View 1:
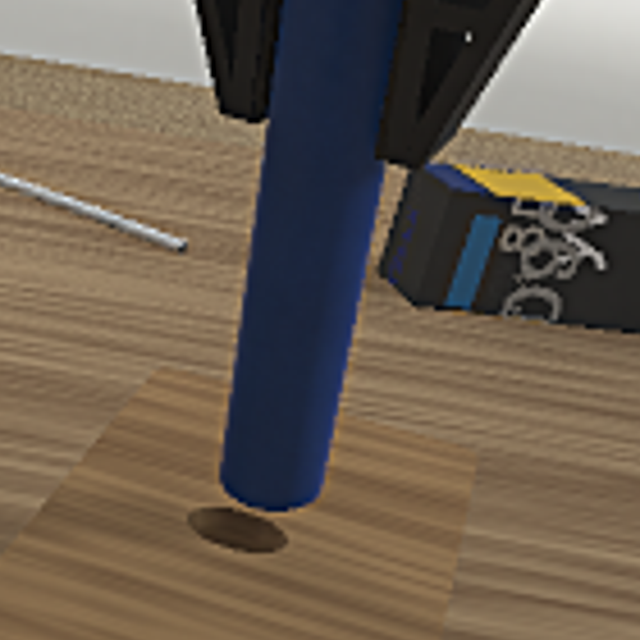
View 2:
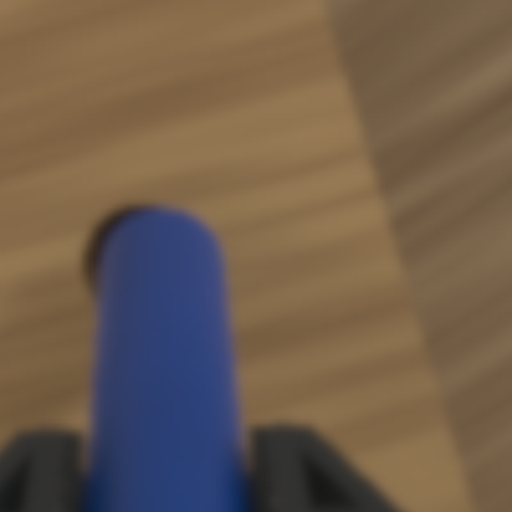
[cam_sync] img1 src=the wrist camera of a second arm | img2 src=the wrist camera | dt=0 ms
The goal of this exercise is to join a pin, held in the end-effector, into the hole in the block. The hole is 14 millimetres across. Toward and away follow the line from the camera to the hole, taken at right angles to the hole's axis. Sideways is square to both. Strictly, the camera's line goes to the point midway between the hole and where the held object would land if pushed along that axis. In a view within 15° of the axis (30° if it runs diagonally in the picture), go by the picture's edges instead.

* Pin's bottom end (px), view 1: (270, 482)
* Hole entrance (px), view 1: (236, 529)
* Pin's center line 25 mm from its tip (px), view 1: (295, 331)
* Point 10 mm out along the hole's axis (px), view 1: (256, 464)
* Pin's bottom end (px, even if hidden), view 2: (162, 263)
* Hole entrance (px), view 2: (141, 263)
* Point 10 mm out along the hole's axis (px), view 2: (139, 265)
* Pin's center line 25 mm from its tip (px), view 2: (164, 353)
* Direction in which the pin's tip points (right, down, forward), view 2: [-0.03, -0.30, 0.95]
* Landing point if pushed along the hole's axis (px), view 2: (163, 261)
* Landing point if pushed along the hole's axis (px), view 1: (253, 536)
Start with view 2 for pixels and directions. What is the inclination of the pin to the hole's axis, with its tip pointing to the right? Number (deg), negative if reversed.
-1.2
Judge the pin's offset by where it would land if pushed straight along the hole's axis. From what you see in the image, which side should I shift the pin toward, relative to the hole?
The left
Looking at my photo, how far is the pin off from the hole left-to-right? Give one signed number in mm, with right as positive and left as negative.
+2.5 mm
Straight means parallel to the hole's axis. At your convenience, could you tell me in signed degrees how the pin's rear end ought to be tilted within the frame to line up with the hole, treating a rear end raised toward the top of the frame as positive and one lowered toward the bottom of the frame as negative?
+19.8°
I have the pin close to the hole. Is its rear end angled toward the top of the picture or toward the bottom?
Bottom
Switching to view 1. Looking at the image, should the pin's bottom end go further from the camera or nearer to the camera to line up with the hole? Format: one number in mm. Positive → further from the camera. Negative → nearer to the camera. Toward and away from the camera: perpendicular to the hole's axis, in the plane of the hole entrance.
+0.7
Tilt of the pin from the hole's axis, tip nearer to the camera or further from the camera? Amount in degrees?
19.0° further
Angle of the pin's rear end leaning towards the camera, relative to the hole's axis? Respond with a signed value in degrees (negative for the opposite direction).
+19.0
